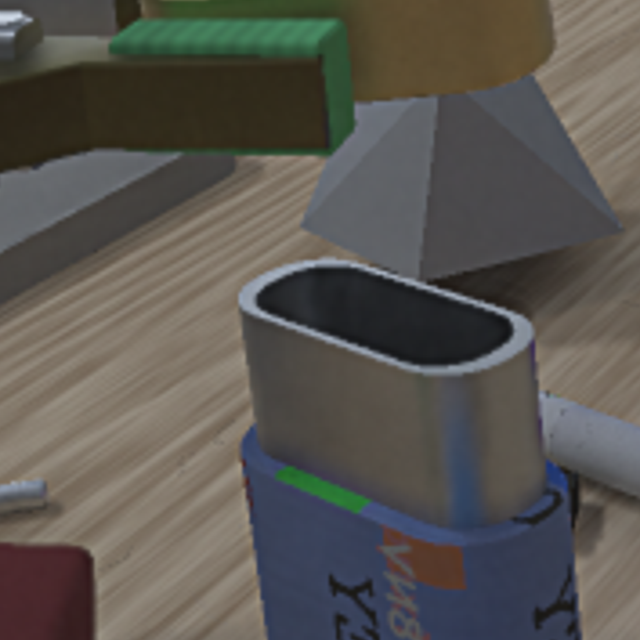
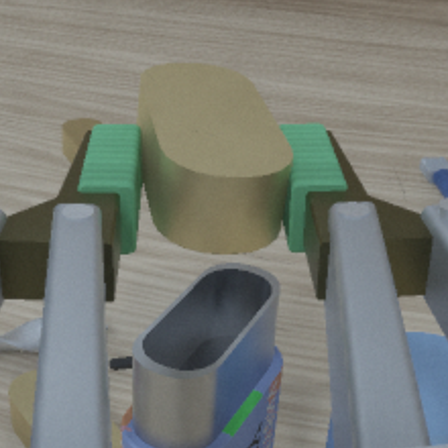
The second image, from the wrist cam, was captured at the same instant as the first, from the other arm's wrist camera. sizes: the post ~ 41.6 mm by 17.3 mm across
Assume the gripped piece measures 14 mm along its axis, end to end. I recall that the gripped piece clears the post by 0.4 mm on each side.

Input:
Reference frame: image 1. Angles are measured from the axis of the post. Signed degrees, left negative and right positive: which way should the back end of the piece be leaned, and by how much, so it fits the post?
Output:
+3°

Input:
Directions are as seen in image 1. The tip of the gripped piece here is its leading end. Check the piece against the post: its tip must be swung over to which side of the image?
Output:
Left

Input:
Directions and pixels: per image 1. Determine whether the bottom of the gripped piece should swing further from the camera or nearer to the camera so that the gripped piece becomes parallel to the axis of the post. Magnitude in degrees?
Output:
3° nearer

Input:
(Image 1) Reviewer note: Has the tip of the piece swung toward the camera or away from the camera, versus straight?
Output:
The tip has swung 3° away from the camera.

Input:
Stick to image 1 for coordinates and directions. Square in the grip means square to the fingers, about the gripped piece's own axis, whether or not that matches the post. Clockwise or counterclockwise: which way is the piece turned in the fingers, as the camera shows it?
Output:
counterclockwise

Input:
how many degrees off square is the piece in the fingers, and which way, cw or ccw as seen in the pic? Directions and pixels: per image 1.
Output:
9° ccw

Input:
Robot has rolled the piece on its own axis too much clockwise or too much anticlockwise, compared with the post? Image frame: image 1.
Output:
anticlockwise

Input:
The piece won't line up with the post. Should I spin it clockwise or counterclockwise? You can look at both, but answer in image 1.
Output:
Spin it 38° clockwise.

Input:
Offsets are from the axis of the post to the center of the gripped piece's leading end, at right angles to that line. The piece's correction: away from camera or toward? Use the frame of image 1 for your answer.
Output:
Toward the camera.

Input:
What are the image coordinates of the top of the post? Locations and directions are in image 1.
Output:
(380, 313)

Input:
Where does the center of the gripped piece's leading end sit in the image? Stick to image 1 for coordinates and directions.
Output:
(357, 67)

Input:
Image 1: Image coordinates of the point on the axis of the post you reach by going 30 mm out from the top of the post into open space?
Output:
(352, 73)

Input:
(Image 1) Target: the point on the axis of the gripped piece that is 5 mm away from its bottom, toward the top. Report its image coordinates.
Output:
(350, 27)

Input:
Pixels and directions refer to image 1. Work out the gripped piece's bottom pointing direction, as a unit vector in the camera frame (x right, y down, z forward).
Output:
[0.14, 0.93, 0.35]

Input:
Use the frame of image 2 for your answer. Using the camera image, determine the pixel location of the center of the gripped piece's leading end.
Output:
(202, 183)

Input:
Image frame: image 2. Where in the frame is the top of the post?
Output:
(210, 315)

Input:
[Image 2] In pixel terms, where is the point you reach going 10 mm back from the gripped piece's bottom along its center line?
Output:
(208, 134)

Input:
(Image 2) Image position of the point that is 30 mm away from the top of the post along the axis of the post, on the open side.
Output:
(217, 182)

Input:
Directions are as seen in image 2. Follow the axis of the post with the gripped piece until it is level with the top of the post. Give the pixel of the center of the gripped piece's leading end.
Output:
(196, 316)

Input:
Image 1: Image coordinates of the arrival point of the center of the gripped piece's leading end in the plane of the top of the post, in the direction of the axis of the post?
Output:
(385, 302)
